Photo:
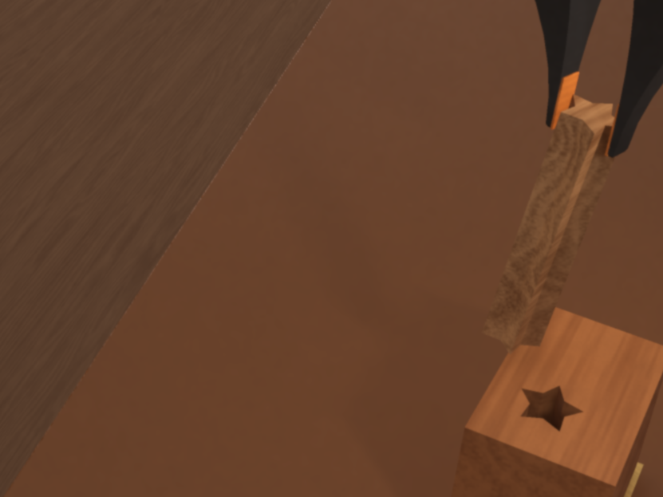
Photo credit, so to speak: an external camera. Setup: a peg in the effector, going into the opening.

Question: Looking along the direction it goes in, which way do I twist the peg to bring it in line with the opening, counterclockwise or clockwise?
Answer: Twist it 17.4° counterclockwise.
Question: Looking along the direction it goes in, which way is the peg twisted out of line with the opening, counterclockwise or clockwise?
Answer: It's twisted 17.4° clockwise out of line.
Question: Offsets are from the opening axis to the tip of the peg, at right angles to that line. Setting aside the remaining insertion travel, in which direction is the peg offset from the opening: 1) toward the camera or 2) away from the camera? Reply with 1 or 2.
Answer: 2
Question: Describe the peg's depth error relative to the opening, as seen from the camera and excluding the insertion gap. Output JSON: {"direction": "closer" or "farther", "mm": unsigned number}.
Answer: {"direction": "farther", "mm": 24}
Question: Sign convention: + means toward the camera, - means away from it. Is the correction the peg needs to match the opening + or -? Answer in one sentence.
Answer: The correction is +.
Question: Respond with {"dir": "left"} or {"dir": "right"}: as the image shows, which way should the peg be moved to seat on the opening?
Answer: {"dir": "right"}
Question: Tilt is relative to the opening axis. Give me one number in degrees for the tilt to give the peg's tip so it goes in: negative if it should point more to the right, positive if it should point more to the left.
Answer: -6.6°
